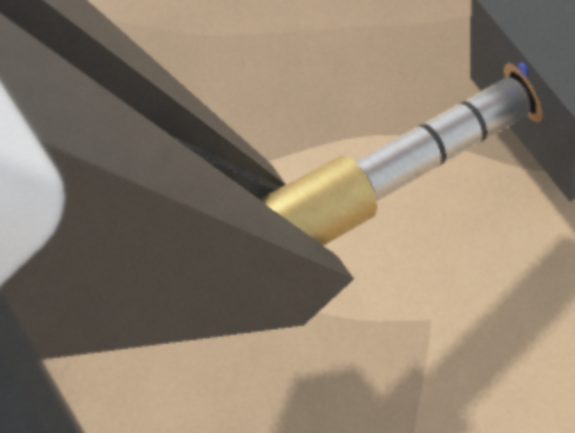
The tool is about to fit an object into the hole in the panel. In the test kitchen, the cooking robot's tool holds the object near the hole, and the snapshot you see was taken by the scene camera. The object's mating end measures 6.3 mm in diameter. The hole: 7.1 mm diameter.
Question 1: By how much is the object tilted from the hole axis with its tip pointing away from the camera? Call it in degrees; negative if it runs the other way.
11

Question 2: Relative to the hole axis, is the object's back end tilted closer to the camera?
Yes

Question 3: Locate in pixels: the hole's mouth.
(523, 92)

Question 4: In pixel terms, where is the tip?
(520, 94)

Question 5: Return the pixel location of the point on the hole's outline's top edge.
(511, 71)

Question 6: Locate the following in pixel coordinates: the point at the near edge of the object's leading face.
(527, 90)

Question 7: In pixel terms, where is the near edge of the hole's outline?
(530, 88)

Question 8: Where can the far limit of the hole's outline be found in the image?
(516, 96)

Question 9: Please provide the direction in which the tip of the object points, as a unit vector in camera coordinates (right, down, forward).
[0.76, -0.41, 0.51]

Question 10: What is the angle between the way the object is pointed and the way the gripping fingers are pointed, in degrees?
52°

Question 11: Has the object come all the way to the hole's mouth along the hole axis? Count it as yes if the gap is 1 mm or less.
Yes

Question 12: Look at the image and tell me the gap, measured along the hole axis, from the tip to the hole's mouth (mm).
1 mm

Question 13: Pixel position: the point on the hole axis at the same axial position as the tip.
(519, 94)

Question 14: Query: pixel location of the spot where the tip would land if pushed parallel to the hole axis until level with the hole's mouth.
(523, 92)
